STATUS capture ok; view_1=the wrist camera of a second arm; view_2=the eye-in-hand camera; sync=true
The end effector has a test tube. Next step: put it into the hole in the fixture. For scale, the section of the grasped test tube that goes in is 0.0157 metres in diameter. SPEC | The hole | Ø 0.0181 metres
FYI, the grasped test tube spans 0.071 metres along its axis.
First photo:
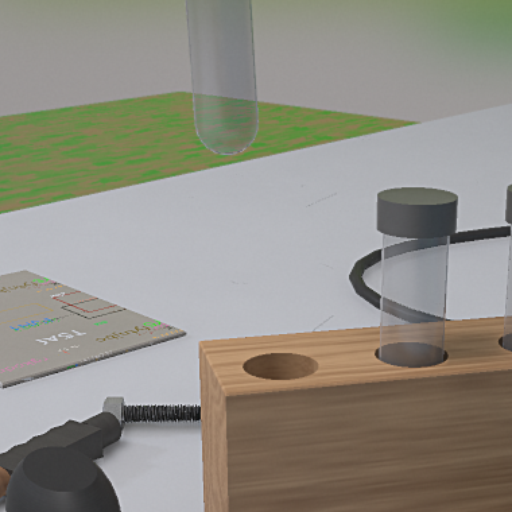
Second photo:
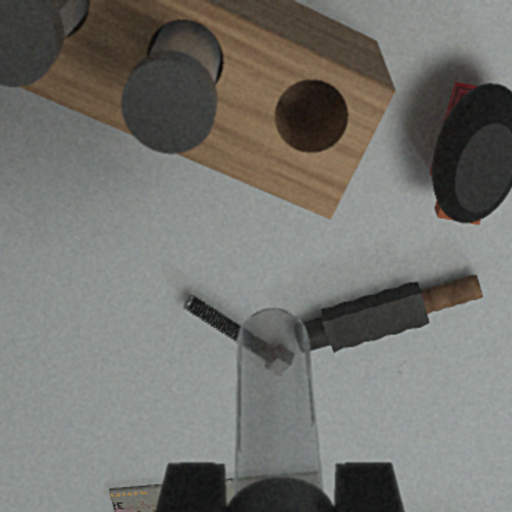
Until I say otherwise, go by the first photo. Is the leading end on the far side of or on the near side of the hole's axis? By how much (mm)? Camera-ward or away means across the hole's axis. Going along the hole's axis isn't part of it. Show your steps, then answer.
The first photo: leading end at (228, 153), hole at (280, 365)
The second photo: leading end at (272, 325), hole at (311, 116)
Let g be the gap along the axis, d the offset away from the first photo's camera, and s the offset to the right in the first photo
s ≈ -11.9 mm
In the first photo it looks 52.9 mm out along the axis: 0.93 g + 0.36 d + 0.01 s = 52.9
In the second photo it looks -13.0 mm across the axis (right is positive): -0.67 d - 0.74 s = -13.0
Solving: g = 44.4 mm, d = 32.5 mm
So: Far side, 32.5 mm
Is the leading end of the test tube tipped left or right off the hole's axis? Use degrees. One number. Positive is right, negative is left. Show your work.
Leading end at (228, 153)
30 mm back along its center line: (220, 28)
If it were straight, that would be at (226, 28)
The difference has a component of 5.9 px left
At about 4.18 px/mm, that's 5.9 / 4.18 = 1.4 mm
Its rear end leans asin(1.4 / 30) = 3° that way, so its leading end points right
So: 3
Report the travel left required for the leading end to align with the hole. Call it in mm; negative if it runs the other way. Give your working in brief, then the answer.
Leading end at (228, 153), hole at (280, 365)
Gap along the axis ≈ 44.2 mm
Pushed straight in, it lands at (232, 321)
Its miss has a component of 47.8 px left
Scale that way ≈ 4.0 px/mm
Offset = 47.8 / 4.0 = 12.0 mm
So: -12.0
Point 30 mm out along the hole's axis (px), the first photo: (280, 243)
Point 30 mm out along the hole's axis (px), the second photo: (315, 158)
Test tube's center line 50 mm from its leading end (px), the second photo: (278, 470)
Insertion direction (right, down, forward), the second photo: [-0.03, -0.55, 0.84]
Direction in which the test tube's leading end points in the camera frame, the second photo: [-0.06, -0.58, 0.81]
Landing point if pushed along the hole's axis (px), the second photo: (273, 243)
